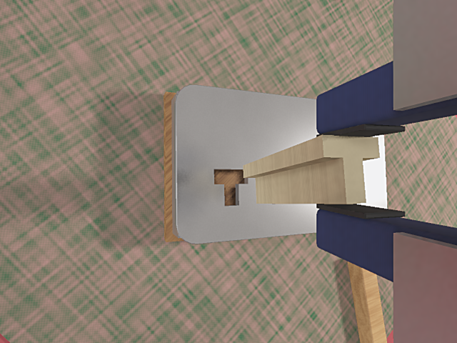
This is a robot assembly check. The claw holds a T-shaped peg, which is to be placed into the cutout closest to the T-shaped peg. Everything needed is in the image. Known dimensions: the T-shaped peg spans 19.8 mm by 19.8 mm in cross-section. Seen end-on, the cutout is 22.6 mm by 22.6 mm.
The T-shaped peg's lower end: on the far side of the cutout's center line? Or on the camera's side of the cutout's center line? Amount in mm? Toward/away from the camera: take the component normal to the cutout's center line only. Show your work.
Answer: Leading end at [261, 184], cutout at [231, 187]
Gap along the axis ≈ 30.8 mm
Pushed straight in, it lands at [238, 184]
Its miss has a component of 6.7 px away from the camera
Scale that way ≈ 1.49 px/mm
Offset = 6.7 / 1.49 = 4.5 mm
=> 4.5 mm to the far side
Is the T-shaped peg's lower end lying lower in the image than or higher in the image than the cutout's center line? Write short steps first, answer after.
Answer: Leading end at [261, 184], cutout at [231, 187]
Gap along the axis ≈ 30.8 mm
Pushed straight in, it lands at [238, 184]
Its miss has a component of 2.4 px up in the image
Scale that way ≈ 1.61 px/mm
Offset = 2.4 / 1.61 = 1.5 mm
=> Higher
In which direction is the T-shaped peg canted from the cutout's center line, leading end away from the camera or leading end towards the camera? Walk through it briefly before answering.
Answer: If it were straight, the T-shaped peg would be seen about 28° from end-on
It's seen about 24° from end-on
Its rear end leans 28 - 24 = 4° towards the camera, so its leading end points away from the camera
=> Away
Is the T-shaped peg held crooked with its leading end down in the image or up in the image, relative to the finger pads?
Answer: Down
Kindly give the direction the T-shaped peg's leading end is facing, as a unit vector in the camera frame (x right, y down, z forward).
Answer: [-0.28, 0.11, 0.95]
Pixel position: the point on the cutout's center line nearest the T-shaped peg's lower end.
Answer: [254, 187]
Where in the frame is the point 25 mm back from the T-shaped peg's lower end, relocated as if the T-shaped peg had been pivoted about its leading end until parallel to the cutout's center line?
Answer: [289, 183]
